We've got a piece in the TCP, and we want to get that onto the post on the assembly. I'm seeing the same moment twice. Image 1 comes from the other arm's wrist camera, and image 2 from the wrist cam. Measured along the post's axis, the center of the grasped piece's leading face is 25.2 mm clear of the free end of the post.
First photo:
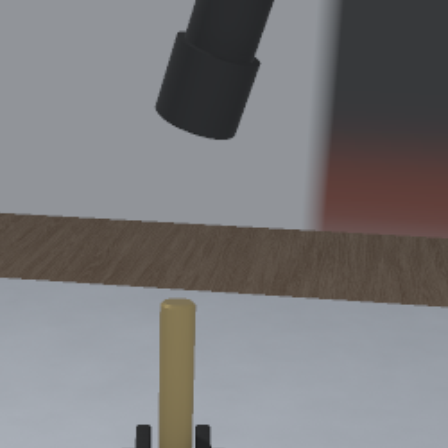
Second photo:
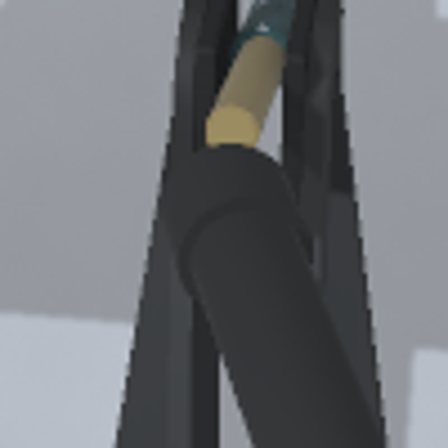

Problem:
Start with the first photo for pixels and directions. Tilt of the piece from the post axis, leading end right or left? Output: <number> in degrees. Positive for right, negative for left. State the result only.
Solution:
-17

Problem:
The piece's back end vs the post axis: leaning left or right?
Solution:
Right

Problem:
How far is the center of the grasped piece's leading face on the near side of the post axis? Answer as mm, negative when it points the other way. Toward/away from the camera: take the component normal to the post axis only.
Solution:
-0.3

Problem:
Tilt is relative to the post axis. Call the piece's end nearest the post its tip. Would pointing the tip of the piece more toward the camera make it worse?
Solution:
No
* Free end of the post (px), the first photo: (178, 301)
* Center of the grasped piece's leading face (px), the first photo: (194, 122)
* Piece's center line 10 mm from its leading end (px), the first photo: (218, 49)
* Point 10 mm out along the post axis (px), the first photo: (179, 233)
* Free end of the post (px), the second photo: (231, 134)
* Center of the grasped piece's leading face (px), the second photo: (224, 202)
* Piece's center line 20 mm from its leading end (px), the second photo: (269, 318)
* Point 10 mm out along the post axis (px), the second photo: (221, 160)
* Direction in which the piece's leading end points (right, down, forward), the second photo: [-0.24, -0.58, 0.78]
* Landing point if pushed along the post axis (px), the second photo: (251, 133)
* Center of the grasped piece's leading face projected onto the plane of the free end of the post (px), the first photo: (190, 301)
